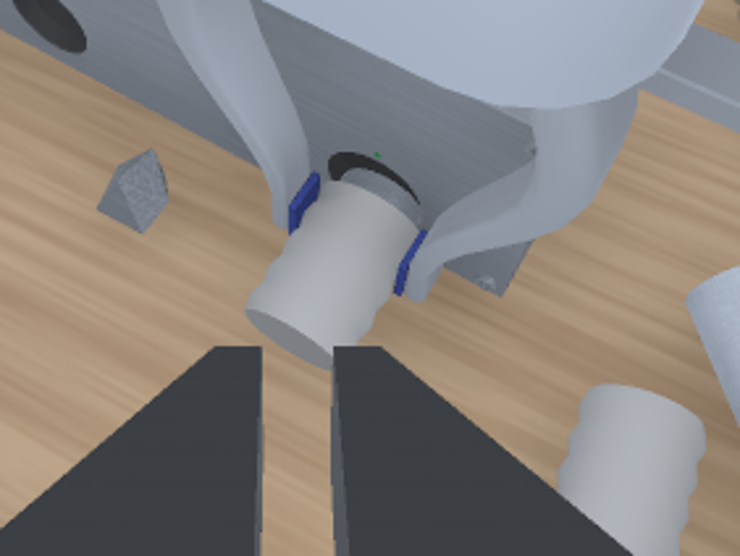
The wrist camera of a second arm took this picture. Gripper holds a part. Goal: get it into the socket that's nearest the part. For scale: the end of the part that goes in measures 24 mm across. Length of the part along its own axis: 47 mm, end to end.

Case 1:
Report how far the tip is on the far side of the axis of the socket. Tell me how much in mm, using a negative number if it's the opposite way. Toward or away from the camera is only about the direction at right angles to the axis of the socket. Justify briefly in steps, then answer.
Tip at [383, 195], socket at [372, 188]
Gap along the axis ≈ 1.2 mm
Pushed straight in, it lands at [385, 192]
Its miss has a component of 3.8 px to the near side
Scale that way ≈ 1.74 px/mm
Offset = 3.8 / 1.74 = 2.2 mm
Answer: -2.2
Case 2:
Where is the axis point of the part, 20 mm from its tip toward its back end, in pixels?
[345, 255]
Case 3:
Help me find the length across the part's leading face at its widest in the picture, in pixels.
85
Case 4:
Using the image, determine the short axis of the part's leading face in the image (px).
33
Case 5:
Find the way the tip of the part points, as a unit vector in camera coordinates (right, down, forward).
[0.53, -0.78, 0.34]
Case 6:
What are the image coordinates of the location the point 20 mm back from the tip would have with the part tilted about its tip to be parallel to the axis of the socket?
[345, 252]
